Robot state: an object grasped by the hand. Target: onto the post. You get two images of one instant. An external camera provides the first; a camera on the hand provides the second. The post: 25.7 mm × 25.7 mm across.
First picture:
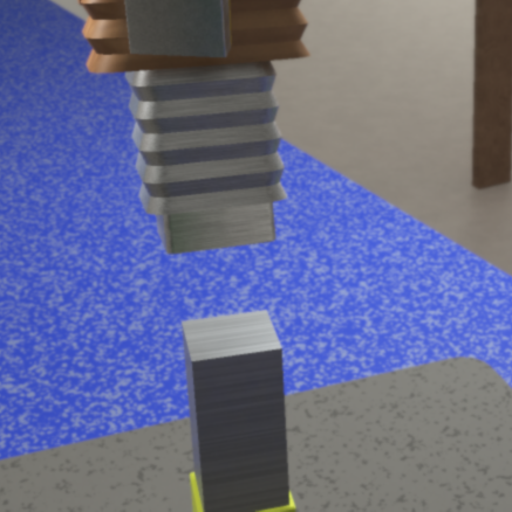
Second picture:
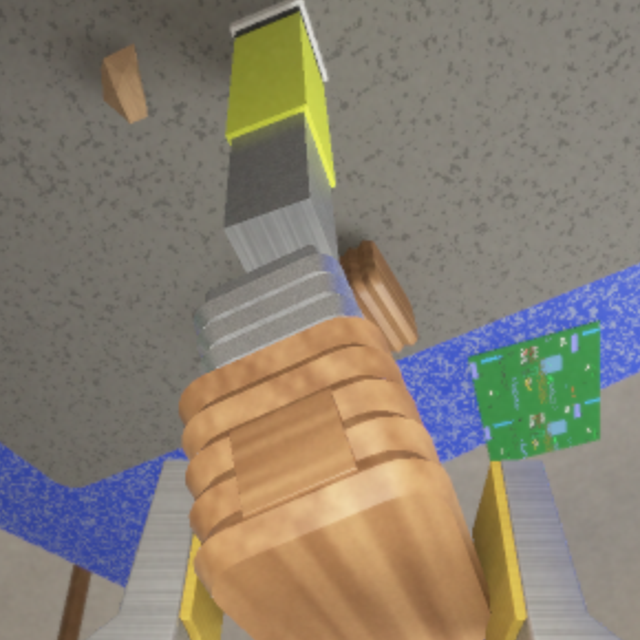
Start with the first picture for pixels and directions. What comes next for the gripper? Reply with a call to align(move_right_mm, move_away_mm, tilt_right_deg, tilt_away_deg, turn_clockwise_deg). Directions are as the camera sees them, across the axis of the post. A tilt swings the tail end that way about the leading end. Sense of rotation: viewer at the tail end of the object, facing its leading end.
align(2.2, 0.1, 2, -10, 1)
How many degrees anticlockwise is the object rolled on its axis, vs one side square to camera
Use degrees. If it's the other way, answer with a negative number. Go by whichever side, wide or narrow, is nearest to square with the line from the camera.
+6.3
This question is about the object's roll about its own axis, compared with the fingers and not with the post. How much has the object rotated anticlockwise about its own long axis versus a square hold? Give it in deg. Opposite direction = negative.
+19.1
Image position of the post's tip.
(230,334)
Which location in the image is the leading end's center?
(215,236)
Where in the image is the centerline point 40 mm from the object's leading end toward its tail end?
(201,97)
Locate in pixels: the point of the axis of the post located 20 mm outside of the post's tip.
(226,273)
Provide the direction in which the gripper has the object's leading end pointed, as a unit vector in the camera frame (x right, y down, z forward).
[0.04, 0.97, 0.23]
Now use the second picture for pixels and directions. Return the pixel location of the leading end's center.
(282,315)
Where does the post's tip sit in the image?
(284,252)
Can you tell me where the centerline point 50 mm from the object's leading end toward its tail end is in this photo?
(322,449)
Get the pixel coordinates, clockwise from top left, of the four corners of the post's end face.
(223,228), (309,197), (340,275), (261,301)
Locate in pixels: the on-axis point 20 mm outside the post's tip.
(284,294)
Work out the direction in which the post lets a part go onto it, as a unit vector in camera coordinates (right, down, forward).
[-0.08, -0.78, 0.62]
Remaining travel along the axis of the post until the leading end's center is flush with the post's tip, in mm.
32.0 mm
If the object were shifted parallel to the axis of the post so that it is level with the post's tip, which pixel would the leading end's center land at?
(281,246)
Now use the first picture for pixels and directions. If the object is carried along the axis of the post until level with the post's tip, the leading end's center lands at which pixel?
(223,335)
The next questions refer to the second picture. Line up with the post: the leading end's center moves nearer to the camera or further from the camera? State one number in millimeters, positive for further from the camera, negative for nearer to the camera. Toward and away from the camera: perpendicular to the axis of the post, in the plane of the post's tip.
+2.1
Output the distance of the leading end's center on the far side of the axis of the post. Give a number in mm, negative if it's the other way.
-2.1
